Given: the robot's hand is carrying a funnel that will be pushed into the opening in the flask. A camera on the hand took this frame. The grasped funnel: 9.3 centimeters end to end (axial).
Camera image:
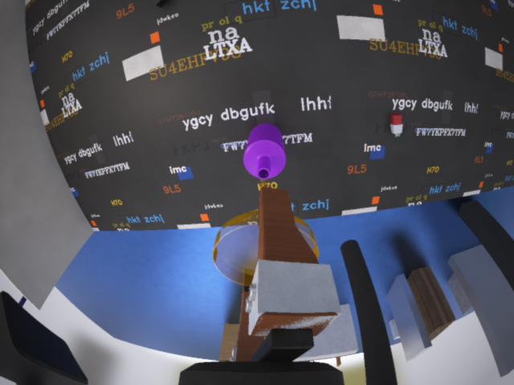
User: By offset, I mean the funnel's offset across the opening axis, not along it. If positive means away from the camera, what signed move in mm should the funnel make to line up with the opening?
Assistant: +4.1 mm
